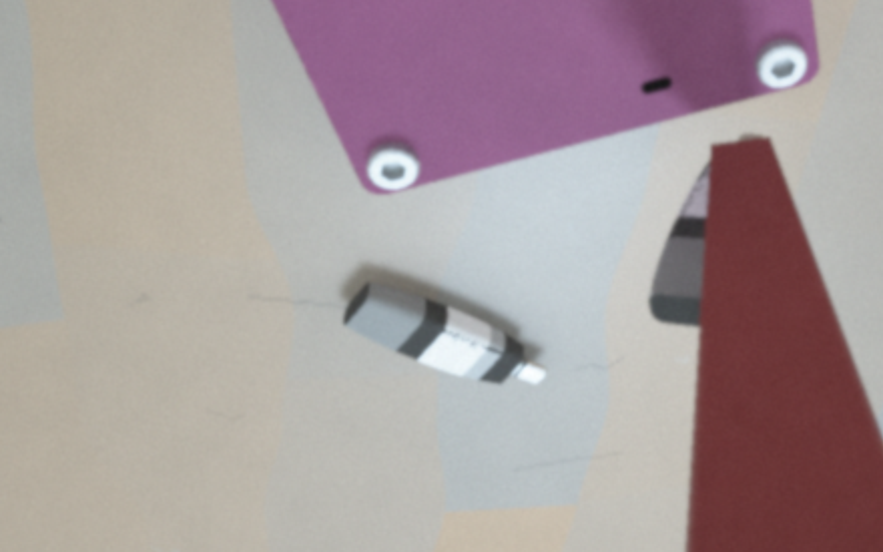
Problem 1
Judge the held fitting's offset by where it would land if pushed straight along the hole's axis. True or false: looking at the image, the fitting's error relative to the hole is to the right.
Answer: True

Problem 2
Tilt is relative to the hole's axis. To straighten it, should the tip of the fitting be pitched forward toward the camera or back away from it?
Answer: The tip should be pitched forward toward the camera.

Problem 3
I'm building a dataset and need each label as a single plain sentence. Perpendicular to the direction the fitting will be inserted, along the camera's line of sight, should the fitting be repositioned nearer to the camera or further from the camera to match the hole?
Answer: It should be repositioned nearer to the camera.

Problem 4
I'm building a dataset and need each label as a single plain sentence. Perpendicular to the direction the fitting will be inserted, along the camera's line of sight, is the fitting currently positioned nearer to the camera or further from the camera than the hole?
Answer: It is positioned further from the camera.

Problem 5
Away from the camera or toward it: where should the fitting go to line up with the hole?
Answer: Toward it

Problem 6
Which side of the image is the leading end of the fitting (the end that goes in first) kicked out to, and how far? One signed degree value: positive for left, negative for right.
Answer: -25°

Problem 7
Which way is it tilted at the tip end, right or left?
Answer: right
